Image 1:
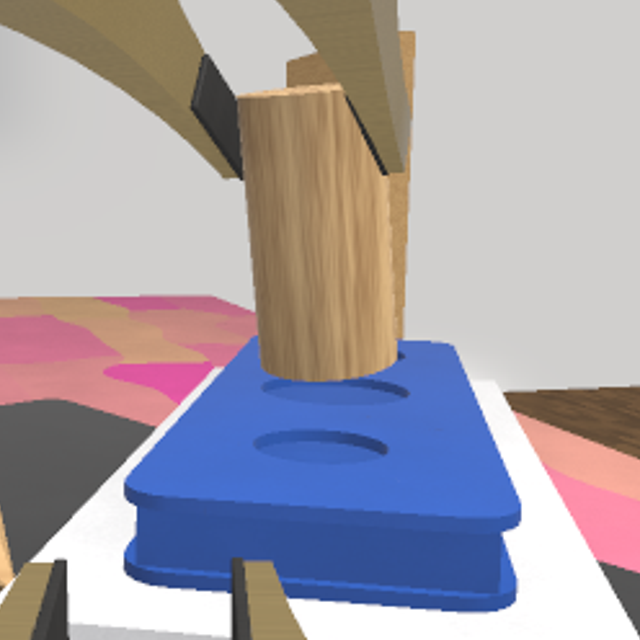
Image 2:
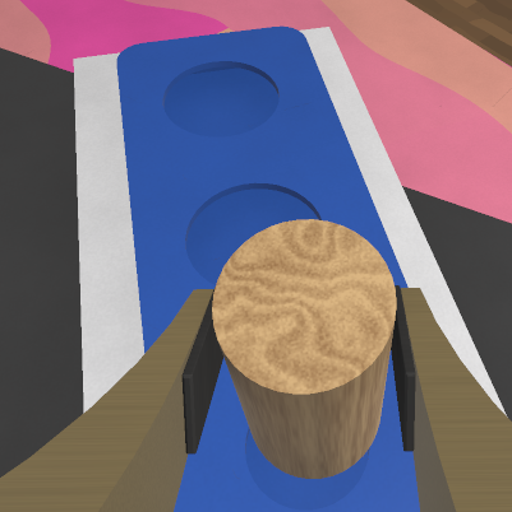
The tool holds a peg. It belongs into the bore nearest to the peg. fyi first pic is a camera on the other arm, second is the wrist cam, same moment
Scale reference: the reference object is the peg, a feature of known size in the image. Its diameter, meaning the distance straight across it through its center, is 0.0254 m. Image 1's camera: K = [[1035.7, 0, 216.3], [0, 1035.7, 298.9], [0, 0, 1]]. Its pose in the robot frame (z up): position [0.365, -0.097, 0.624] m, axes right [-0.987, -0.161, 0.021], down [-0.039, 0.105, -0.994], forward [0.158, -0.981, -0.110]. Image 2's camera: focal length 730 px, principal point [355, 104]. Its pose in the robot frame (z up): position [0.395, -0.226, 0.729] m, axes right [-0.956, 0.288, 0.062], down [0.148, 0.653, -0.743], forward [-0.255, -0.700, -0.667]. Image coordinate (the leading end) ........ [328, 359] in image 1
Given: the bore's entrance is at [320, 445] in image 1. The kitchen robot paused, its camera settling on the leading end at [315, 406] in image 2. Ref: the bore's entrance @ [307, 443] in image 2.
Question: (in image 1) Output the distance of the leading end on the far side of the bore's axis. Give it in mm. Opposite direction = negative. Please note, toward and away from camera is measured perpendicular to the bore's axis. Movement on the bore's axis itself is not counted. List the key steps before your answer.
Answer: Image 1: leading end at [328, 359], bore at [320, 445]
Image 2: leading end at [315, 406], bore at [307, 443]
Let g be the gap along the axis, d the offset away from image 1's camera, and s the offset to the right in image 1
s ≈ 1.0 mm
In image 1 it looks 16.0 mm out along the axis: 0.97 g + 0.24 d = 16.0
In image 2 it looks 6.5 mm out along the axis: 0.39 g + 0.87 d + 0.31 s = 6.5
Solving: g = 16.6 mm, d = -0.3 mm
So: -0.3
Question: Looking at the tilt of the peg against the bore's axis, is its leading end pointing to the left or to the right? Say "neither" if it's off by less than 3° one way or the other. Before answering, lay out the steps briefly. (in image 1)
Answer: Leading end at [328, 359]
30 mm back along its center line: [316, 199]
If it were straight, that would be at [333, 197]
The difference has a component of 16.8 px to the left
At about 5.55 px/mm, that's 16.8 / 5.55 = 3.0 mm
Its top leans asin(3.0 / 30) = 6° that way, so its leading end points to the right
So: Right
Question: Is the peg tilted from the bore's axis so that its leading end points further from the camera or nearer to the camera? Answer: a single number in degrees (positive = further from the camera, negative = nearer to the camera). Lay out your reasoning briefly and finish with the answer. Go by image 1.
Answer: If it were straight, the peg would be seen about 81° from end-on
It's seen about 72° from end-on
Its top leans 81 - 72 = 9° nearer to the camera, so its leading end points further from the camera
So: 9
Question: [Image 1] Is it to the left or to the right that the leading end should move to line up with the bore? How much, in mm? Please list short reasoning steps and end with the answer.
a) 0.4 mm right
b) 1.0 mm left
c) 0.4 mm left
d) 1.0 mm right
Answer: Leading end at [328, 359], bore at [320, 445]
Gap along the axis ≈ 16.6 mm
Pushed straight in, it lands at [325, 446]
Its miss has a component of 5.4 px to the right
Scale that way ≈ 5.34 px/mm
Offset = 5.4 / 5.34 = 1.0 mm
So: b
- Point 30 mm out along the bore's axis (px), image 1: [325, 287]
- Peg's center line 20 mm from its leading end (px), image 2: [311, 371]
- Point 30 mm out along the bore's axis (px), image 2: [310, 371]
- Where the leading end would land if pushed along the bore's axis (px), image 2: [312, 443]
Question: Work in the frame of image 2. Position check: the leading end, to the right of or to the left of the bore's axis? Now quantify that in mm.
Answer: 1.1 mm right
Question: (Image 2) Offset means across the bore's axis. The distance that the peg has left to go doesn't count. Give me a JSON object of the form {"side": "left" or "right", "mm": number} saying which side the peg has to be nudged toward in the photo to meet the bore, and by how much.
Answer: {"side": "left", "mm": 1.1}
